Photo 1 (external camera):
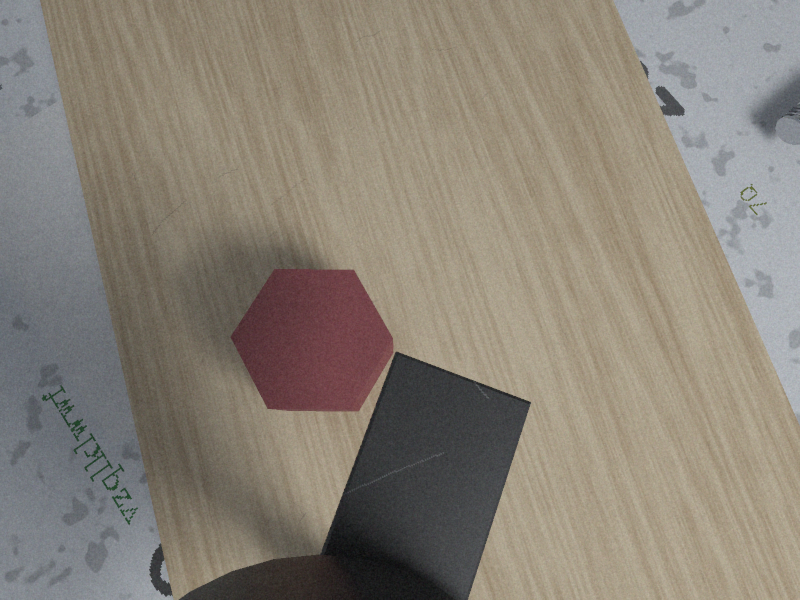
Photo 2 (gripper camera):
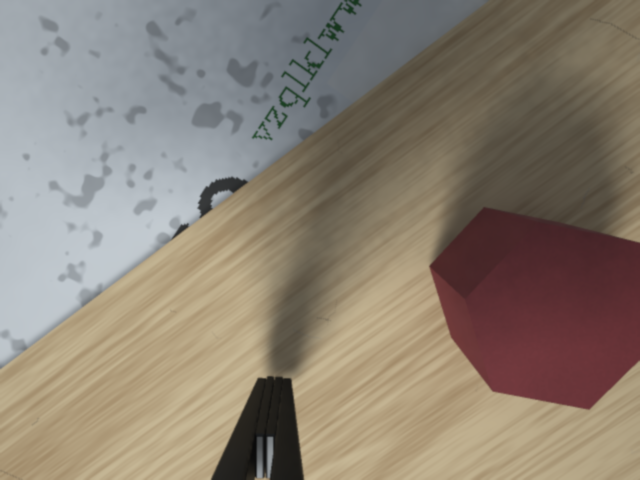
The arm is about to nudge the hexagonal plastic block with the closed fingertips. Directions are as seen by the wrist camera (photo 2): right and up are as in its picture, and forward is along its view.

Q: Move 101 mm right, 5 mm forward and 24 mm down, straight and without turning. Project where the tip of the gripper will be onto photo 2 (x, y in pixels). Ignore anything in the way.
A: (620, 472)

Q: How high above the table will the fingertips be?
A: 9 mm

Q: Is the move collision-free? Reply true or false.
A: true

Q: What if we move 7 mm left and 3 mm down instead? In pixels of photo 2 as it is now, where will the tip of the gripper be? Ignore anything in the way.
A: (250, 406)

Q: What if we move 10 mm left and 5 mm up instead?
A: (240, 374)
